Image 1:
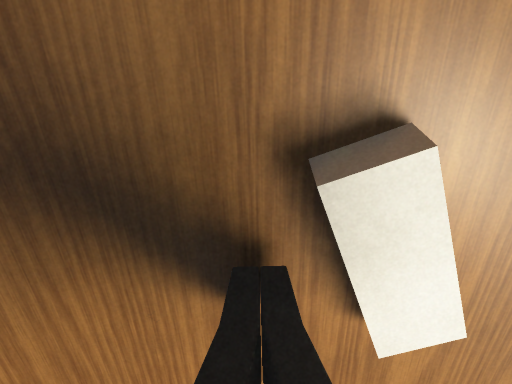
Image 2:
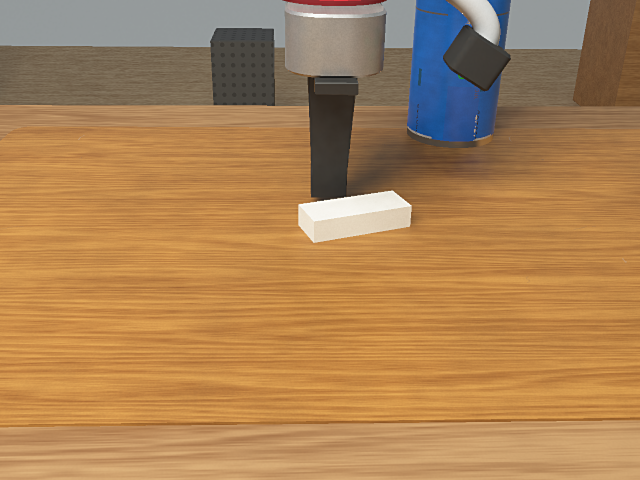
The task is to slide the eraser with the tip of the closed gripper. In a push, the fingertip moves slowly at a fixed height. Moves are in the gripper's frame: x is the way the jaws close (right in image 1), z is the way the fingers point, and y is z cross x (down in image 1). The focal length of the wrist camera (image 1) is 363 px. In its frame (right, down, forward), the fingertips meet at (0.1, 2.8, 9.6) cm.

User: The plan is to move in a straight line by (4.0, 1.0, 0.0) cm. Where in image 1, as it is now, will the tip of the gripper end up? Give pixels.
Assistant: (402, 317)

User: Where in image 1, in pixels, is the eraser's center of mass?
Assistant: (393, 254)

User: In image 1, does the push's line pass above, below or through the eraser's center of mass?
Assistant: Below it

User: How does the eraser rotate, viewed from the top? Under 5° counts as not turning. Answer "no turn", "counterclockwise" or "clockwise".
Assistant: counterclockwise
